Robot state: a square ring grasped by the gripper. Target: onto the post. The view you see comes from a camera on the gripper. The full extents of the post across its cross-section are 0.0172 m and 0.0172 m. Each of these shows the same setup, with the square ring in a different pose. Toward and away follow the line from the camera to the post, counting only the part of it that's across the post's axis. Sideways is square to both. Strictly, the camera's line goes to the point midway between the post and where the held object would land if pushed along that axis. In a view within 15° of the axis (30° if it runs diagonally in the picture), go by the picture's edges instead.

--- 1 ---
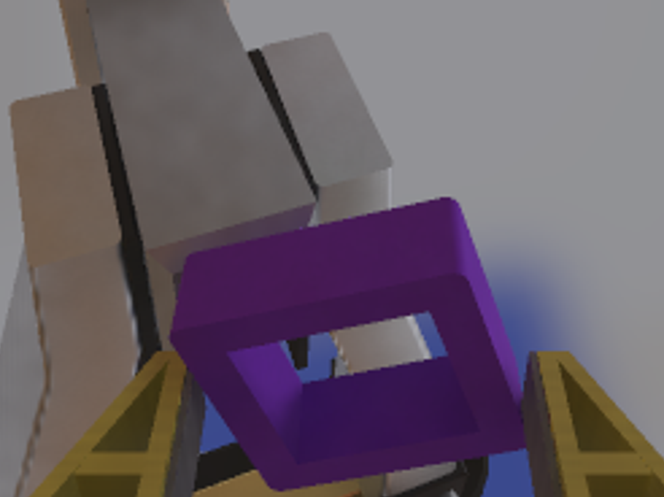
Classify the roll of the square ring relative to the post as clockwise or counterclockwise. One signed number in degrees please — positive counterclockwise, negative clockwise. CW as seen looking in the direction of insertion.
+17
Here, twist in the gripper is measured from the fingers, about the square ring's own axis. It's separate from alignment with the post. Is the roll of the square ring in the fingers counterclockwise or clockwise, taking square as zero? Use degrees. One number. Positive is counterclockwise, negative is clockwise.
+17
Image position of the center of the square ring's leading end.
(358, 312)

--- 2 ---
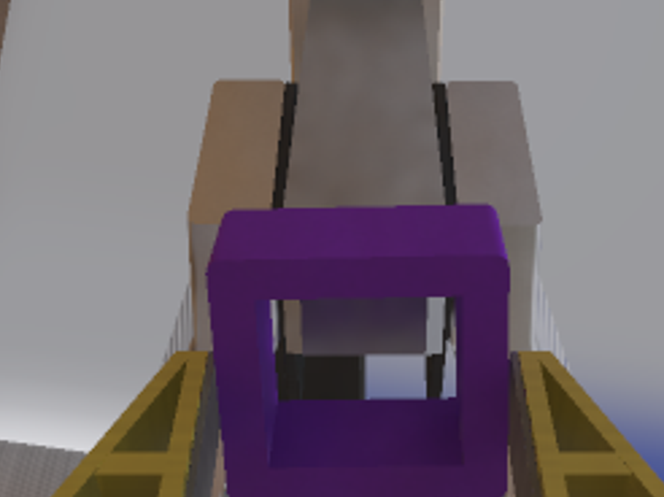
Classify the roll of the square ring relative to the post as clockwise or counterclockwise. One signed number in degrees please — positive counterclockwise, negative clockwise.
+2
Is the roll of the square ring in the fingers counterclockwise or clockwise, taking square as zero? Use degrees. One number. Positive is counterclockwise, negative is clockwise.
+2
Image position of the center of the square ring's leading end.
(363, 323)

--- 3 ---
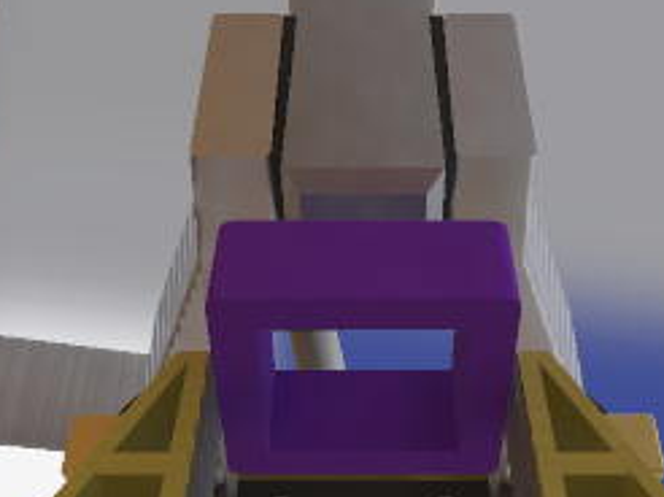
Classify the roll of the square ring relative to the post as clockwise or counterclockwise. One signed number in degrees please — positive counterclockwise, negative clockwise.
0
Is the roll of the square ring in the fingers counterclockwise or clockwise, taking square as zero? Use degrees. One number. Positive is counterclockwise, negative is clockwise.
0
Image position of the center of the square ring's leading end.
(363, 312)

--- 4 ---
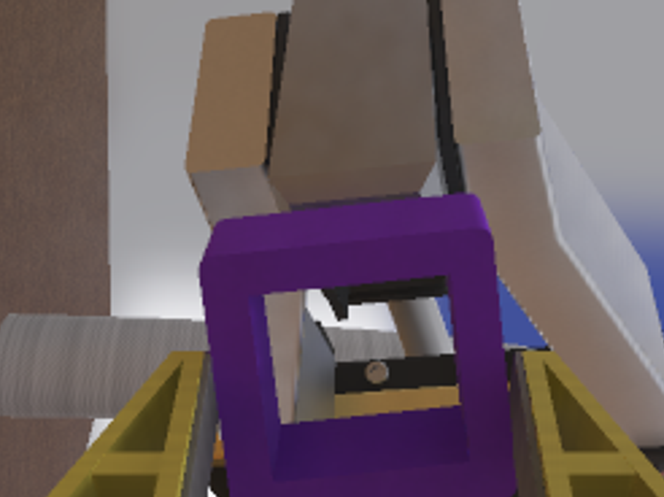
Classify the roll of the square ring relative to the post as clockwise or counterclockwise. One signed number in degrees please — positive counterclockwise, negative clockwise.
-3
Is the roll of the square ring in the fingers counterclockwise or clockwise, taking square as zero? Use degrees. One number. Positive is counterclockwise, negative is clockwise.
+6
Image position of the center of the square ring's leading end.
(360, 330)

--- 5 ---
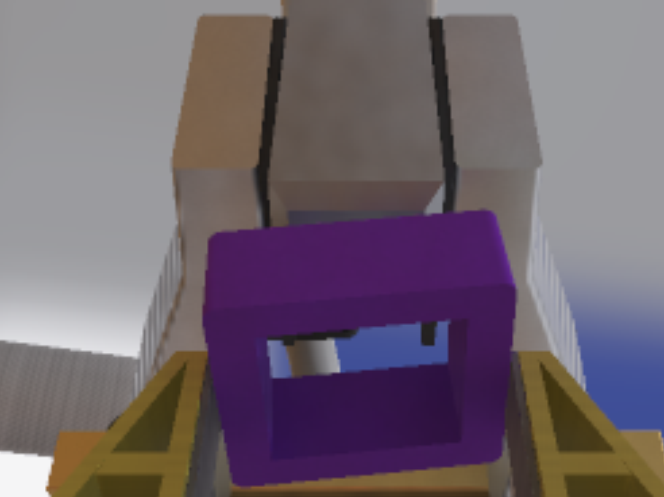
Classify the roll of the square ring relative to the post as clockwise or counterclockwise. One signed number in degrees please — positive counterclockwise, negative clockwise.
+2
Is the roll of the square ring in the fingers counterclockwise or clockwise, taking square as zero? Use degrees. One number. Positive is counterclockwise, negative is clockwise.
+2
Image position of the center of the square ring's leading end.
(357, 313)

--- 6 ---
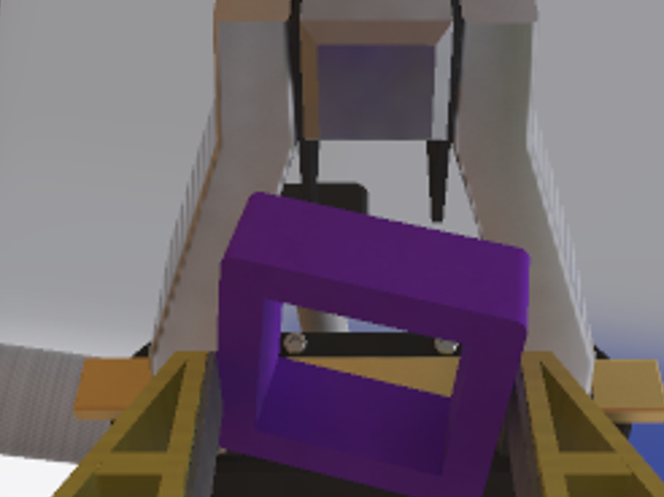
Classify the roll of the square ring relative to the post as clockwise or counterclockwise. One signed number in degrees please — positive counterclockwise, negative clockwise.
-6
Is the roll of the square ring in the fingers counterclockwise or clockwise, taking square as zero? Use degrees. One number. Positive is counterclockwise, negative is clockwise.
-6
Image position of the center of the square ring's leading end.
(373, 315)

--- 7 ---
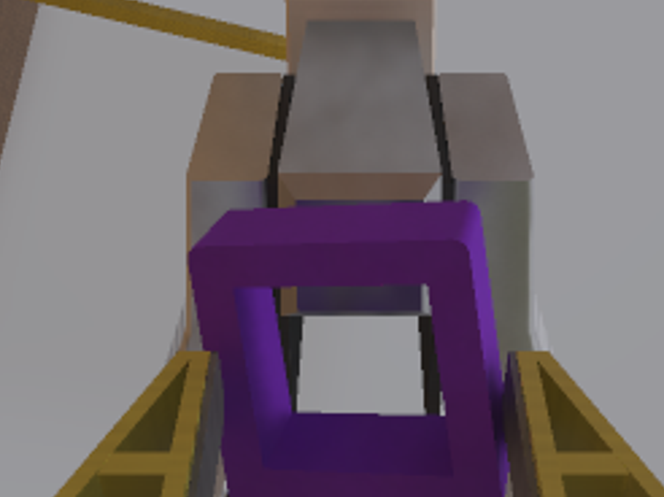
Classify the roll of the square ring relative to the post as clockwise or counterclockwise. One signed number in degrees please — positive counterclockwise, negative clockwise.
+9
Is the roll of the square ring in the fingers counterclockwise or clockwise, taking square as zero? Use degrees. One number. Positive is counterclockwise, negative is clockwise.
+8
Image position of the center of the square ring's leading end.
(364, 329)

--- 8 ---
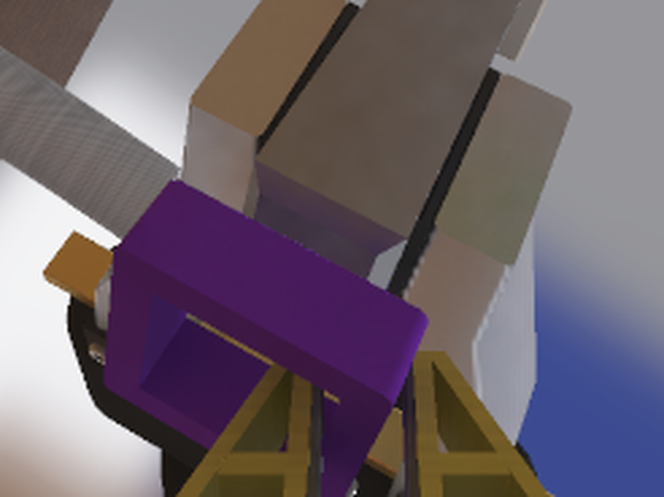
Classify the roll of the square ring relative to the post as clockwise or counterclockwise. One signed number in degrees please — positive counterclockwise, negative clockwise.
0
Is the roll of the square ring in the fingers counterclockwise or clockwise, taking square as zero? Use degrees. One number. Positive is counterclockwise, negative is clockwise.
-14
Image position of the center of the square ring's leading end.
(274, 316)
